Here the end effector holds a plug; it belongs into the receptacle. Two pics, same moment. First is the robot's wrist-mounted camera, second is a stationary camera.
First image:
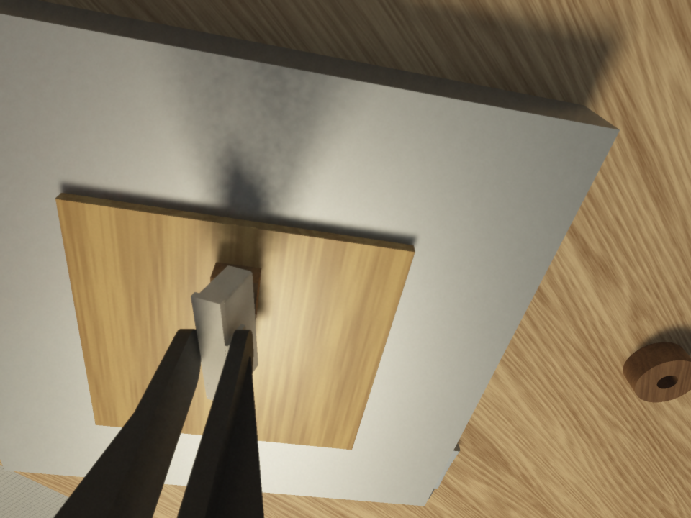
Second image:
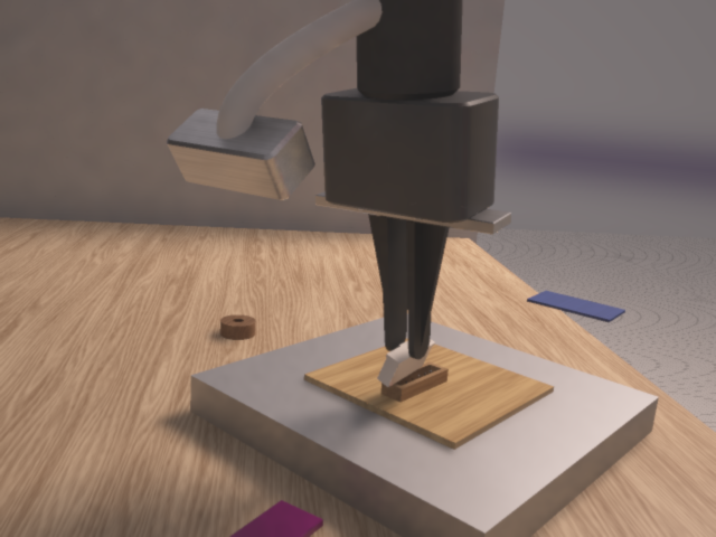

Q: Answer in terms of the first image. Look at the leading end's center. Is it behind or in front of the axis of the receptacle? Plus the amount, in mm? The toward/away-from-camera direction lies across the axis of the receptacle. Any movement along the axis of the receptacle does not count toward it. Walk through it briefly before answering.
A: The first image: leading end at (244, 318), receptacle at (230, 333)
The second image: leading end at (400, 372), receptacle at (416, 374)
Let g be the gap along the axis, d the offset away from the first image's camera, and s the offset to the right in the first image
s ≈ 2.9 mm
In the first image it looks -5.5 mm out along the axis: 0.7 g + 0.71 d - 0.01 s = -5.5
In the second image it looks -9.2 mm across the axis (right is positive): 0.67 d - 0.74 s = -9.2
Solving: g = 2.9 mm, d = -10.5 mm
Answer: 10.5 mm in front
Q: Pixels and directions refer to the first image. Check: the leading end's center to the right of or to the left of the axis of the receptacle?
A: Right
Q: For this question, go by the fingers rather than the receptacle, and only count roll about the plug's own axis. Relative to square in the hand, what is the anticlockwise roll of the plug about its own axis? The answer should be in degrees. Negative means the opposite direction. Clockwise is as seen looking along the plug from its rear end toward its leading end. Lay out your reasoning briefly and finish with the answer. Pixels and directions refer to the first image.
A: Across its leading end, its midline runs from (232, 315) to (255, 321)
Square in the fingers, that would run from (232, 315) to (255, 321)
So it's rolled about 0°
Answer: 0
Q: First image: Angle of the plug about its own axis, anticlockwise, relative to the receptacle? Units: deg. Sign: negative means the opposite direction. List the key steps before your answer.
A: Across its leading end, its midline runs from (232, 315) to (255, 321)
Matched to the receptacle, that would run from (232, 313) to (255, 323)
So it's rolled about 8° anticlockwise
Answer: 8
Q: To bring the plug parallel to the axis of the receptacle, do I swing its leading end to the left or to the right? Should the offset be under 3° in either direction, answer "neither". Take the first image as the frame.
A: Left
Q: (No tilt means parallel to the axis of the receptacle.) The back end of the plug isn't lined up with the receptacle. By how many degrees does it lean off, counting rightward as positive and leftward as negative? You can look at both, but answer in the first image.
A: -20°
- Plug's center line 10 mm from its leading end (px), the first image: (227, 338)
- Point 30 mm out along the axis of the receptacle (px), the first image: (211, 407)
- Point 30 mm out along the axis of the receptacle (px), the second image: (421, 326)
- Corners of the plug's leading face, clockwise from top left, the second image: (376, 378), (411, 358), (422, 366), (388, 387)
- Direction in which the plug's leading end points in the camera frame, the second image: [-0.34, 0.83, 0.44]
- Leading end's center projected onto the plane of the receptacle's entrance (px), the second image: (399, 376)
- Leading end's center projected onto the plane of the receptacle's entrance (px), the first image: (245, 312)
